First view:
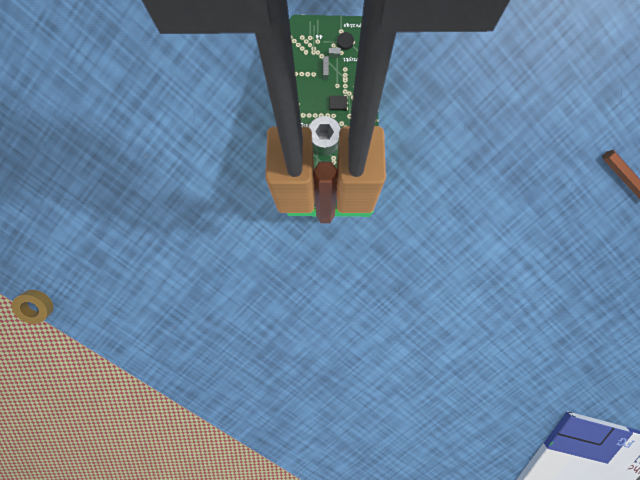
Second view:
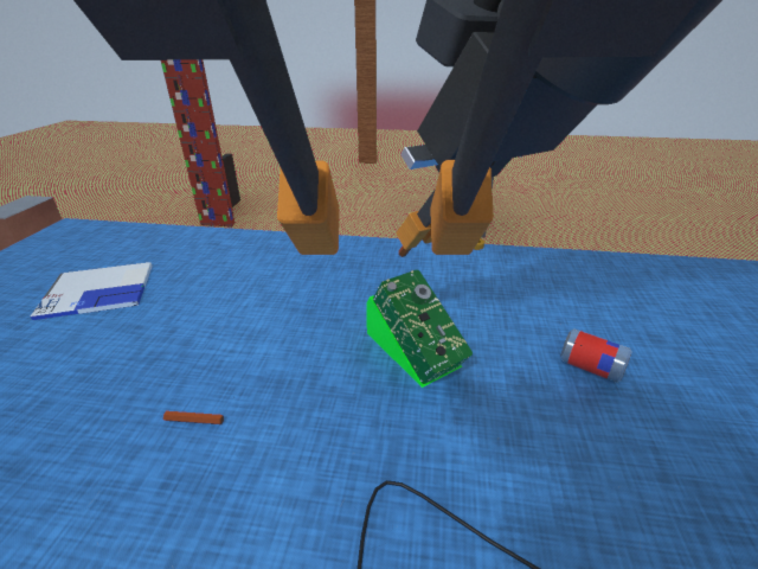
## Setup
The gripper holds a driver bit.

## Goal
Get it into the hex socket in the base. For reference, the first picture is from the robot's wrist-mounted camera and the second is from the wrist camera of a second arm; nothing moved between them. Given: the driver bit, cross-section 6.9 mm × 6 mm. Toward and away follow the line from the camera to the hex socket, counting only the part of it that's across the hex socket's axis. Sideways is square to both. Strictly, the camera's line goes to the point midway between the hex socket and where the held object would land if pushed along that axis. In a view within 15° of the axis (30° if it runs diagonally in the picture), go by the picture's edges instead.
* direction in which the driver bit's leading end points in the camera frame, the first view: [0.01, 0.24, 0.97]
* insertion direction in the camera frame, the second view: [-0.27, 0.52, 0.81]
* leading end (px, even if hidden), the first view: (325, 216)
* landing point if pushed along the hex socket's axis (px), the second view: (400, 256)
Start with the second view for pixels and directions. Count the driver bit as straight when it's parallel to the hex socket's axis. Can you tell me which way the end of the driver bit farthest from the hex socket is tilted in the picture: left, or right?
Right
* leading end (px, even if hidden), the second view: (401, 253)
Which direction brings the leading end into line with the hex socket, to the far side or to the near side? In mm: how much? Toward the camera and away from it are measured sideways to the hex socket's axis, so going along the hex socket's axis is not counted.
17.7 mm to the near side
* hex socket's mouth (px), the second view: (423, 291)
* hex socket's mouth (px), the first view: (324, 131)
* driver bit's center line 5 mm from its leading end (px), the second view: (404, 250)
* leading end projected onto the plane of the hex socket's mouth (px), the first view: (325, 217)
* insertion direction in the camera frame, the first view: [-0.03, 0.14, 0.99]
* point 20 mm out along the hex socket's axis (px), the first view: (327, 106)
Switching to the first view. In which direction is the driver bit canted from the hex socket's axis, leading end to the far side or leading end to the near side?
near side
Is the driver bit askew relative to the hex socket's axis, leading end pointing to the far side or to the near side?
near side
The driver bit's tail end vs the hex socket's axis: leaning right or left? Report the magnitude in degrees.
3° left
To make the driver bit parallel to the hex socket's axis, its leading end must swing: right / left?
left
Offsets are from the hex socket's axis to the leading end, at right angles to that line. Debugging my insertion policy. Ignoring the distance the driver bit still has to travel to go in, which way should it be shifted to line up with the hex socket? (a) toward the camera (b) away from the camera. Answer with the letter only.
b
